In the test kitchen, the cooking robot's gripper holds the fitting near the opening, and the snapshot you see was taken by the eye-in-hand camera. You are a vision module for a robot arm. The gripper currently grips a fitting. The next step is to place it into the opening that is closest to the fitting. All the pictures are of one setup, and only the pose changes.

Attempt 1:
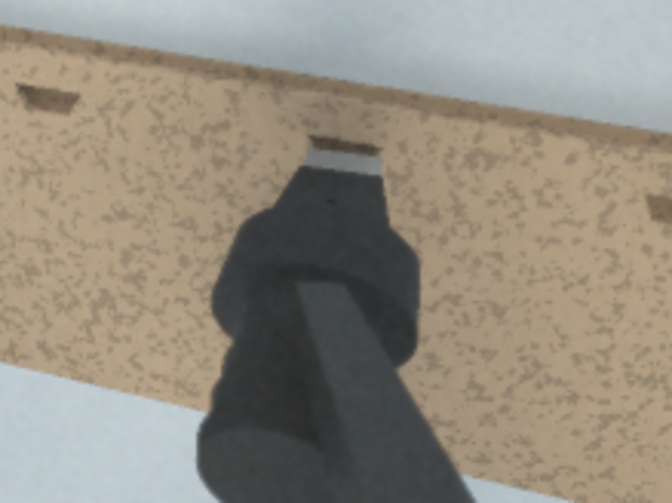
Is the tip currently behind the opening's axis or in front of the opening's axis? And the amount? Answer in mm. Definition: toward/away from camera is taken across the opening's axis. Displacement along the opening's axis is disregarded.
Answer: in front, 0.1 mm
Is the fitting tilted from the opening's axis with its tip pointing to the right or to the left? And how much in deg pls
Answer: right, 8°
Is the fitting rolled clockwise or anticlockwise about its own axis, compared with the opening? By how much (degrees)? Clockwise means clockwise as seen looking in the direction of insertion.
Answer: anticlockwise, 7°
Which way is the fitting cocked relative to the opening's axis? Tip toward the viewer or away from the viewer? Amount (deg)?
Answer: toward, 1°
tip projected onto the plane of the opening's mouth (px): (343, 153)

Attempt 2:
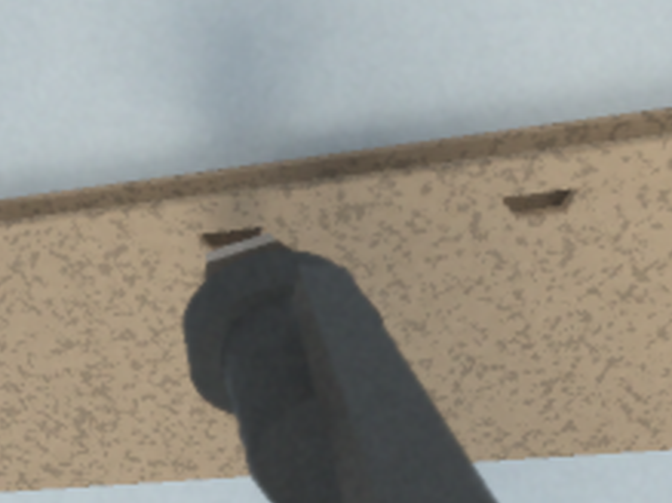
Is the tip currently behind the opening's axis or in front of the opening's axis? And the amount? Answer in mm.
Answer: in front, 2.4 mm
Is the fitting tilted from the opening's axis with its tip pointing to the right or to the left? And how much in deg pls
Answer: left, 6°
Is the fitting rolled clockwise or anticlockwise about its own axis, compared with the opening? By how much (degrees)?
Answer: anticlockwise, 7°
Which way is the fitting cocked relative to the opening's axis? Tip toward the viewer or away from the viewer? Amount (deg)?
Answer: away, 21°
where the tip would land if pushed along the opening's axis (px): (238, 231)

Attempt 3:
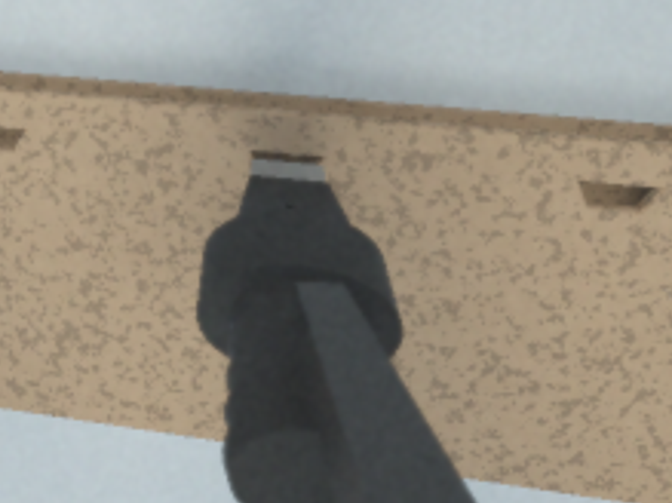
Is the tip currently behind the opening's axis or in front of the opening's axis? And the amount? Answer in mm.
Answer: 0.0 mm
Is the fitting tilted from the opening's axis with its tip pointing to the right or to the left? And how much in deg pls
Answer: 0°
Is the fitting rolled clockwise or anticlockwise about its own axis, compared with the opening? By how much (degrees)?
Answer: 0°
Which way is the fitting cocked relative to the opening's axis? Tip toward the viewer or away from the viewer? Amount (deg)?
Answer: 0°
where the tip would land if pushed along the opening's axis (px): (285, 166)

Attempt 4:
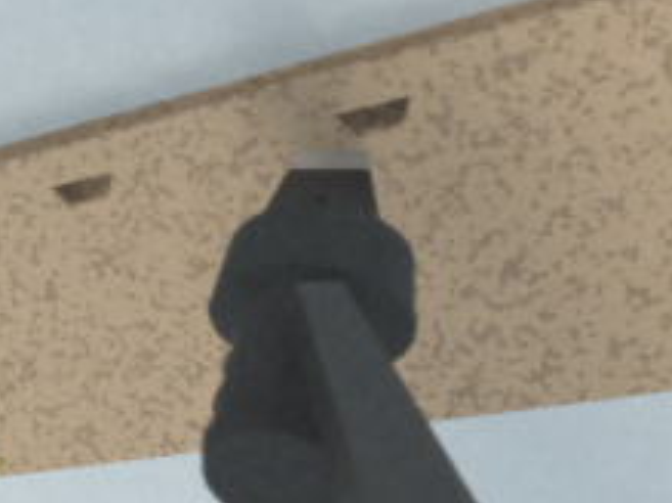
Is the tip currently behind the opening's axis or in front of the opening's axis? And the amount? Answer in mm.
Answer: behind, 6.1 mm
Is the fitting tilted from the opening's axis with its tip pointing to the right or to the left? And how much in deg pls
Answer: right, 8°
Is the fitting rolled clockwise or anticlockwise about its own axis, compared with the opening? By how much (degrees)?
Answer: clockwise, 11°
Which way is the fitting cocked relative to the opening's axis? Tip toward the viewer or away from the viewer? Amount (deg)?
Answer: 0°
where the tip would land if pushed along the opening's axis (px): (333, 155)
